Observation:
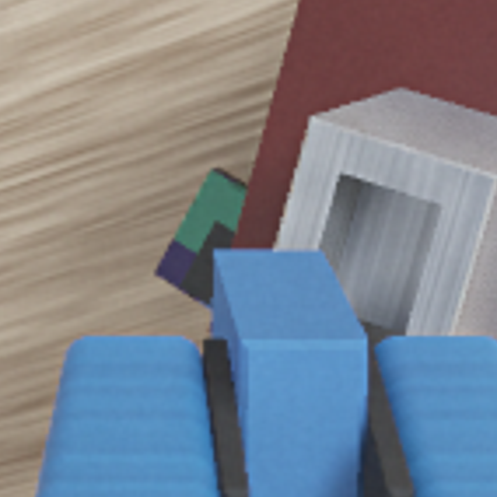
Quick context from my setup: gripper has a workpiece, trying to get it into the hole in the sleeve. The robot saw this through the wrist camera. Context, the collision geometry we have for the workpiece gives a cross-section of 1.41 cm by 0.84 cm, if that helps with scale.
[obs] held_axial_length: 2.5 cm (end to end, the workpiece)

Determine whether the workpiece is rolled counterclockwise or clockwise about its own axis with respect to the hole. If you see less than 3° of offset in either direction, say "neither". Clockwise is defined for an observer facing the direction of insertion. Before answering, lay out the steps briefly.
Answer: Across its leading end, its midline runs from (218, 336) to (312, 336)
Matched to the hole, that would run from (219, 325) to (310, 348)
So it's rolled about 14° counterclockwise
Answer: Counterclockwise
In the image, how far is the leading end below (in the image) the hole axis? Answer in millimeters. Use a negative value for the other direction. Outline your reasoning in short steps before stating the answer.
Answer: Leading end at (265, 336), hole at (367, 268)
Gap along the axis ≈ 35.5 mm
Pushed straight in, it lands at (367, 268)
Its miss has a component of 0.1 px up in the image
Scale that way ≈ 10.55 px/mm
Offset = 0.1 / 10.55 = 0.0 mm
Answer: 0.0
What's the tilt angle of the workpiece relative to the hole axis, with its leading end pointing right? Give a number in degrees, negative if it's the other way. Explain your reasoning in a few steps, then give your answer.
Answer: Leading end at (265, 336)
20 mm back along its center line: (294, 421)
If it were straight, that would be at (186, 389)
The difference has a component of 102.8 px right
At about 14.19 px/mm, that's 102.8 / 14.19 = 7.2 mm
Its tail end leans asin(7.2 / 20) = 21° that way, so its leading end points left
Answer: -21
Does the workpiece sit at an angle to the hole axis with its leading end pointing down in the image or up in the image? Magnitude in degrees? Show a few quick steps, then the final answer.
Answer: Leading end at (265, 336)
20 mm back along its center line: (294, 421)
If it were straight, that would be at (186, 389)
The difference has a component of 27.9 px down in the image
At about 14.48 px/mm, that's 27.9 / 14.48 = 1.9 mm
Its tail end leans asin(1.9 / 20) = 5° that way, so its leading end points up in the image
Answer: 5° up
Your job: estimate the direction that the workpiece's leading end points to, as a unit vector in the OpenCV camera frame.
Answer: [0.00, -0.17, 0.99]
